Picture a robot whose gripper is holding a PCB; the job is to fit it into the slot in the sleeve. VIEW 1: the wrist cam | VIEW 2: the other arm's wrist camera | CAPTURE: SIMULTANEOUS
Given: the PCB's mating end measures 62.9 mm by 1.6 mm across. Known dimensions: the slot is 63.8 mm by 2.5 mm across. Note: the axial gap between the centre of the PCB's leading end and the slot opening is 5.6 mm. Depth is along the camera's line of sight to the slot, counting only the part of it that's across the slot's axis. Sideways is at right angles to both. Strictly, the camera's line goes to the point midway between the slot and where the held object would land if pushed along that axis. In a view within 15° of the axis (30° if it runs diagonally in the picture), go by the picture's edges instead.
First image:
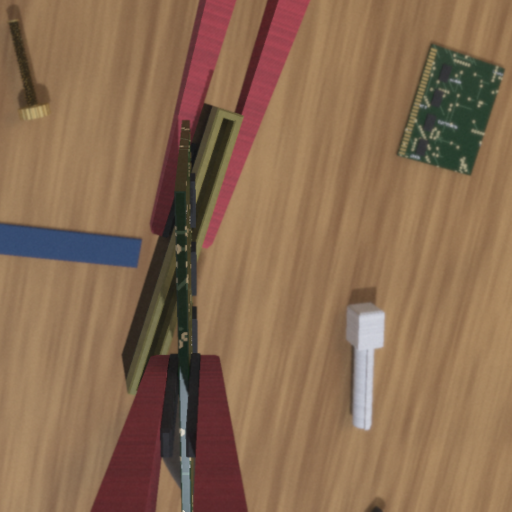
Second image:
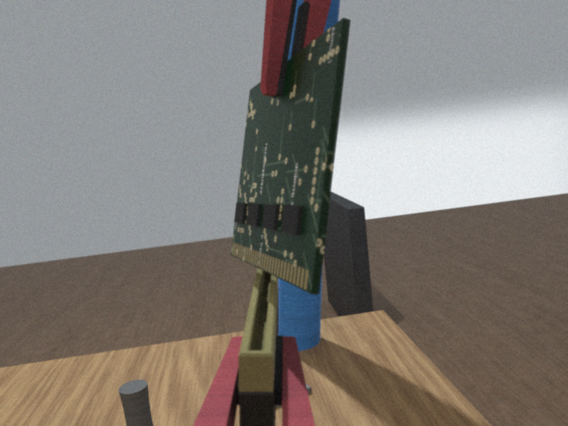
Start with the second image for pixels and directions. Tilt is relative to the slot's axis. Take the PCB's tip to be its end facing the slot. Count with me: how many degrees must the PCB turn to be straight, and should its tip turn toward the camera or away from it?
9 degrees, away from the camera.
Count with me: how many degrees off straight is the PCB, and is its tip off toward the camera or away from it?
9 degrees, toward the camera.
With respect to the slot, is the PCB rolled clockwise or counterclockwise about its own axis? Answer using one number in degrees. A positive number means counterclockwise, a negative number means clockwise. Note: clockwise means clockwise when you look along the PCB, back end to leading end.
19
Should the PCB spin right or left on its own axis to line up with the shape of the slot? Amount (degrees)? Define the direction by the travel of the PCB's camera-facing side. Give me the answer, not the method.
19° left
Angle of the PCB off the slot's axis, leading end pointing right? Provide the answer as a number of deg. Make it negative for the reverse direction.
-7
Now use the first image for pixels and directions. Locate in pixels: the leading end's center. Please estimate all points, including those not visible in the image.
(188, 264)
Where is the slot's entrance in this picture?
(184, 257)
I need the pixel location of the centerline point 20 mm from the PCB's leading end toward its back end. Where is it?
(187, 305)
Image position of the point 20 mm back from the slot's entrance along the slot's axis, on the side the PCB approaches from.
(199, 284)
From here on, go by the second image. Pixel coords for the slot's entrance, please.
(264, 292)
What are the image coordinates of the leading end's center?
(263, 270)
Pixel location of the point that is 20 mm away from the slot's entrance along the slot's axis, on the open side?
(263, 210)
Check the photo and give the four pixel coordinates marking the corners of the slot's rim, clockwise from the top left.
(264, 260), (272, 260), (263, 349), (249, 349)
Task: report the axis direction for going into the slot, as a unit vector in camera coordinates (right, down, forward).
[0.00, 0.99, 0.16]
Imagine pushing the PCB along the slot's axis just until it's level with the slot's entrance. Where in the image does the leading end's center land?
(264, 292)
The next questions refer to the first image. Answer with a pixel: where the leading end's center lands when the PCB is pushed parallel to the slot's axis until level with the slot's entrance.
(184, 258)
